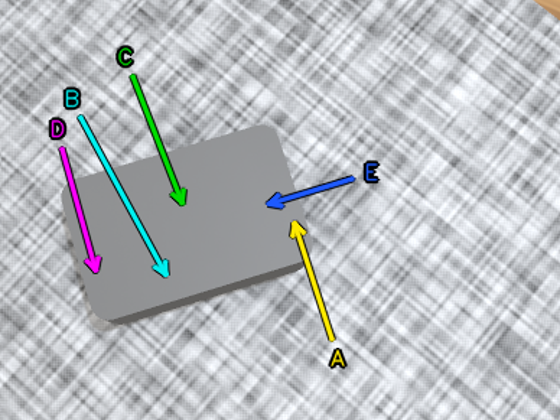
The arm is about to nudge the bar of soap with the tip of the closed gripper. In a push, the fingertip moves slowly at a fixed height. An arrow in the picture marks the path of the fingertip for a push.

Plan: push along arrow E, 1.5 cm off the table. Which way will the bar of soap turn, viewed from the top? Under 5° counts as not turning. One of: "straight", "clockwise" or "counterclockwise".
straight
